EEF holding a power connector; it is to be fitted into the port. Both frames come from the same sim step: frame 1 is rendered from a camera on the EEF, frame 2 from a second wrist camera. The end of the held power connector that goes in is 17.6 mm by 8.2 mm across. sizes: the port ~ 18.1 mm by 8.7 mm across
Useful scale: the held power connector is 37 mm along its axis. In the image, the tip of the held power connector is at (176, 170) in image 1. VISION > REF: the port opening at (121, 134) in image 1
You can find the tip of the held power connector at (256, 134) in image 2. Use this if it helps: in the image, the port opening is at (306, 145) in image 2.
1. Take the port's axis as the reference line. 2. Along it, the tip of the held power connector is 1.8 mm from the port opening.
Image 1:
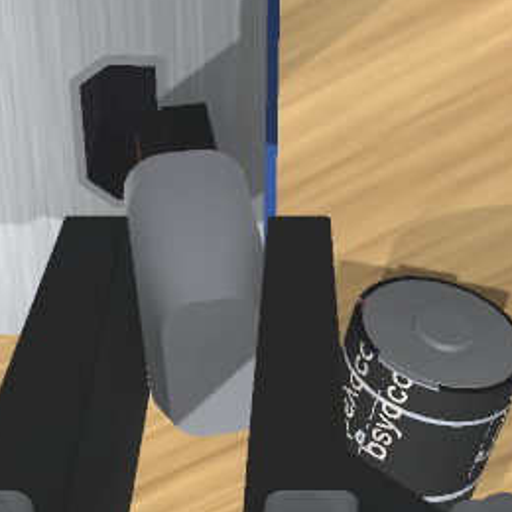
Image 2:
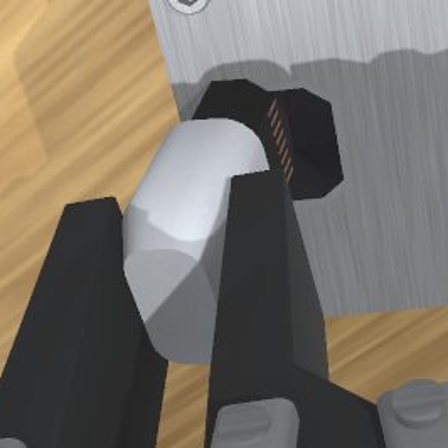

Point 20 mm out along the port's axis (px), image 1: (104, 232)
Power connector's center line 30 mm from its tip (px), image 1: (207, 327)
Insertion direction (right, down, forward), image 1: [-0.05, -0.66, 0.75]
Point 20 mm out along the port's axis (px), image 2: (298, 230)
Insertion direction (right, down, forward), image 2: [0.02, -0.66, 0.75]
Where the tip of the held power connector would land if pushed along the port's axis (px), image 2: (257, 127)
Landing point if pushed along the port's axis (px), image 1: (176, 162)

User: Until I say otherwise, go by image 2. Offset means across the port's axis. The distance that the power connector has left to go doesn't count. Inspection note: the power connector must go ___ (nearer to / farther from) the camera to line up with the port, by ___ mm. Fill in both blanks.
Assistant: Farther from, 1.7 mm

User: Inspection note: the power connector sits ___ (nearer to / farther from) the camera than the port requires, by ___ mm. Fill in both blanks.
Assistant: Nearer to, 1.7 mm

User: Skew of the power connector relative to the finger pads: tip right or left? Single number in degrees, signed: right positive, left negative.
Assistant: 12

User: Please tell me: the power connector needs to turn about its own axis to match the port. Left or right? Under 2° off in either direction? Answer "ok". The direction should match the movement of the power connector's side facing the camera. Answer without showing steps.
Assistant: Right

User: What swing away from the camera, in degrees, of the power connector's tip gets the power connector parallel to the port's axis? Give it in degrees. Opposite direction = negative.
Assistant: 3

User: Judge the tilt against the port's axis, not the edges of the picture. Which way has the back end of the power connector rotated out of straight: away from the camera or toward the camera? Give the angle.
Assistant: Away from the camera, 3°

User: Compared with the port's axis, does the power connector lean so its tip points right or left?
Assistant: Right

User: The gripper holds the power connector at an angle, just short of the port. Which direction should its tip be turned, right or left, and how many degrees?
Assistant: Left, 9 degrees
